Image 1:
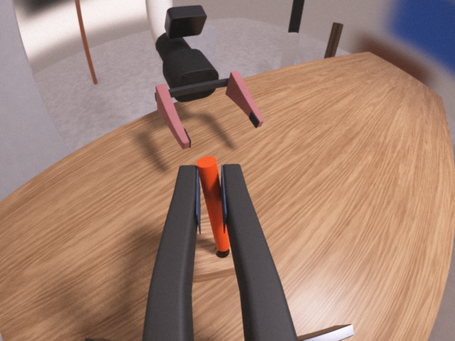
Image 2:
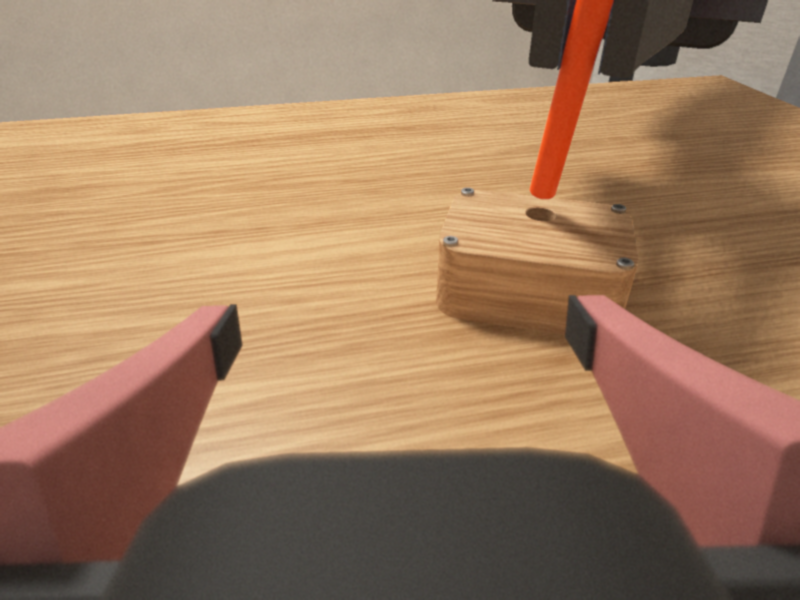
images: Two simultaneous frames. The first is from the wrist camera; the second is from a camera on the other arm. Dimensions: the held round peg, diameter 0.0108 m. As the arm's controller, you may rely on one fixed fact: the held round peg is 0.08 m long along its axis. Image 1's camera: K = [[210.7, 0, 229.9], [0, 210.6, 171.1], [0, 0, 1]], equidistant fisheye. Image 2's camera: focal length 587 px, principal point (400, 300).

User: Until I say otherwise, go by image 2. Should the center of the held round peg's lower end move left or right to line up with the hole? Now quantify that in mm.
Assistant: Right, 1 mm

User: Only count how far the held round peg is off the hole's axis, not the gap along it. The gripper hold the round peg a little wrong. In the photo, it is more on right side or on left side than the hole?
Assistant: Left side

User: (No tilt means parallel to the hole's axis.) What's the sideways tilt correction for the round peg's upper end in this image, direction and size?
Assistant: Left, 5°

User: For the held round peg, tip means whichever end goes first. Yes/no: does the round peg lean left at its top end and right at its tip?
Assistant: no

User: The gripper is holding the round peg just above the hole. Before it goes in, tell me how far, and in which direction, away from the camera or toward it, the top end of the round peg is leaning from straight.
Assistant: 15 degrees, toward the camera

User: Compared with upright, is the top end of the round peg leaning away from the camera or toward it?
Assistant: toward

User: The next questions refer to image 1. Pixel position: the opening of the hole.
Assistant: (221, 250)

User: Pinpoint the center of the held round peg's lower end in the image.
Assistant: (223, 245)

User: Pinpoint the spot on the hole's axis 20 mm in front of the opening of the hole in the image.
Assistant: (222, 242)

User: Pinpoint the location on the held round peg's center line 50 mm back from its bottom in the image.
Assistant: (214, 201)

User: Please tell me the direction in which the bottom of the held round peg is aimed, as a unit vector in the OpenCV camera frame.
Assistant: [0.09, 0.80, 0.59]

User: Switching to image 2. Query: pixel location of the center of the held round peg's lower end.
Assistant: (542, 190)

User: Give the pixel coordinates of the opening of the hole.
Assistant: (541, 213)

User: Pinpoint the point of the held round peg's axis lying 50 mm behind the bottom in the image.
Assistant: (573, 79)

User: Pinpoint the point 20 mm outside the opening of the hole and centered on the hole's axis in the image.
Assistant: (548, 169)

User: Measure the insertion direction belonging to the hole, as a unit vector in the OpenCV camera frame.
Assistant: [-0.01, 0.81, 0.59]

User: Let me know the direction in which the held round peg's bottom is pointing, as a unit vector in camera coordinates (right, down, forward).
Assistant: [-0.02, 0.62, 0.78]

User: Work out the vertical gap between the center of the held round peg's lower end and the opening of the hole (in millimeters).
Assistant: 11 mm

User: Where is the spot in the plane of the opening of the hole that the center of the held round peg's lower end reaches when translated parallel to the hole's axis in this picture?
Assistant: (539, 214)

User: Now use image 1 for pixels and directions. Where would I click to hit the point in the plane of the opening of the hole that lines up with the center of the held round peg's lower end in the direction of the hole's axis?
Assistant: (222, 250)

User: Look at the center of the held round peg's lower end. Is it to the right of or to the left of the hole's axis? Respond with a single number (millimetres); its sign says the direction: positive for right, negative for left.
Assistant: 1
